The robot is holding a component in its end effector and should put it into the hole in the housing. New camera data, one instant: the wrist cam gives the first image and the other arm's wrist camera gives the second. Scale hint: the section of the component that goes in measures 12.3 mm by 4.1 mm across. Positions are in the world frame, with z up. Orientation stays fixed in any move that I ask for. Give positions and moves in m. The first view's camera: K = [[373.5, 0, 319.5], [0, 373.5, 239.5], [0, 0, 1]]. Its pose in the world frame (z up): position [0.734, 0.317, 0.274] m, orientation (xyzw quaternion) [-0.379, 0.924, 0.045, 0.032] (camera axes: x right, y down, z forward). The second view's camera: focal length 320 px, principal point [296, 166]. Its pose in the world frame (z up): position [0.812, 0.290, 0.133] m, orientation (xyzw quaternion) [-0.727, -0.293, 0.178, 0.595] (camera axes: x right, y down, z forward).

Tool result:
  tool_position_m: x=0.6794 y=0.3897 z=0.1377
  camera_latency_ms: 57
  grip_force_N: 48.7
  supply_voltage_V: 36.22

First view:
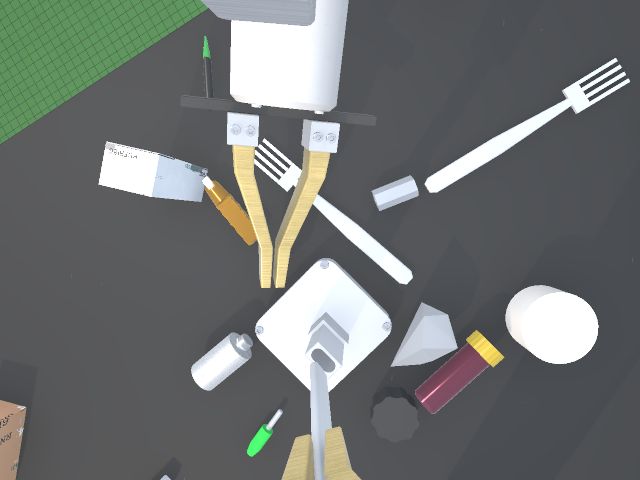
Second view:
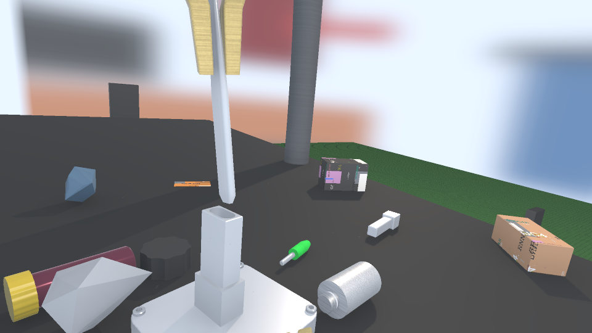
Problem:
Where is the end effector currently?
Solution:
x=0.6794 y=0.3897 z=0.1377
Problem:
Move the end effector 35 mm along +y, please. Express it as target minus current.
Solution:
x=0.0000 y=0.0350 z=0.0000
